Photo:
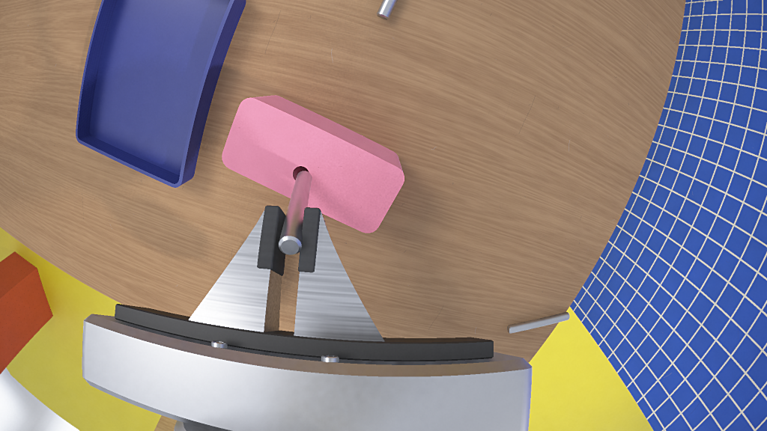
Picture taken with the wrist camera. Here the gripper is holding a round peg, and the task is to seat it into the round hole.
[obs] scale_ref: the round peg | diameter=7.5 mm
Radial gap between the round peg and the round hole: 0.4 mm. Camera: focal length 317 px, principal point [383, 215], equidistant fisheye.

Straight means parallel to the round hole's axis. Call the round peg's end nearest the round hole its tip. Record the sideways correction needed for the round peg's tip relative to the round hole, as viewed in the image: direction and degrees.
Right, 7°
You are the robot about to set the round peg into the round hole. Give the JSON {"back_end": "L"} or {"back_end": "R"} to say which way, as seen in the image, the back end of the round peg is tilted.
{"back_end": "R"}
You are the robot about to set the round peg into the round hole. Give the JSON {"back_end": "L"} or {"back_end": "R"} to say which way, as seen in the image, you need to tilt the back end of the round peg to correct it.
{"back_end": "L"}
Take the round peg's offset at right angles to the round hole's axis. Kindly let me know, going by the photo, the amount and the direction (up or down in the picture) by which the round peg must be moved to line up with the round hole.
Up, 1 mm
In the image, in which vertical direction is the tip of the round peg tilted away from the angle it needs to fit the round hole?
Up
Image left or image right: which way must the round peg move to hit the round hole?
Image left
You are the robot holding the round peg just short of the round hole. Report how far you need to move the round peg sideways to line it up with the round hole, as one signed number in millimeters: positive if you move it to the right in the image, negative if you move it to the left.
-2 mm
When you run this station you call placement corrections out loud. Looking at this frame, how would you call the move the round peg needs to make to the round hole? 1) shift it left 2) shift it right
1
